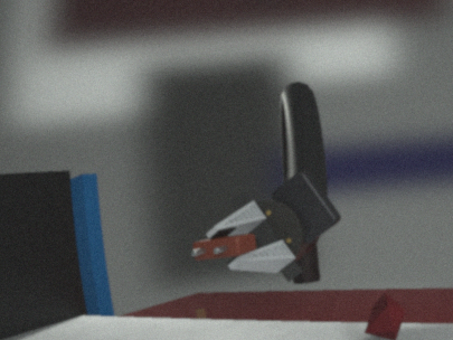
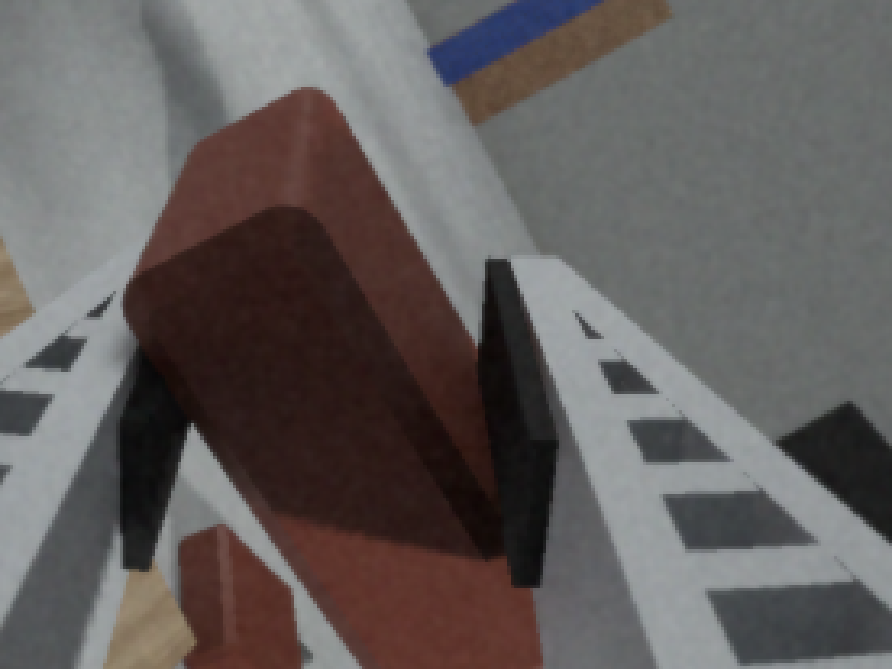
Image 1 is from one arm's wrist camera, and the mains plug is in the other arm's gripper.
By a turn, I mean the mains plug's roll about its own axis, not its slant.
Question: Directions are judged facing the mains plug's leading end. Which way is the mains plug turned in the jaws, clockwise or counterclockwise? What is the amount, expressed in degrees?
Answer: Clockwise, 31°
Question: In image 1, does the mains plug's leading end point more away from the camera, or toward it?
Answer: Toward
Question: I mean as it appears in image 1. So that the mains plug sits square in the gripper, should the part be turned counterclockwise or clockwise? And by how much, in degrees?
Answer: Counterclockwise, 31°
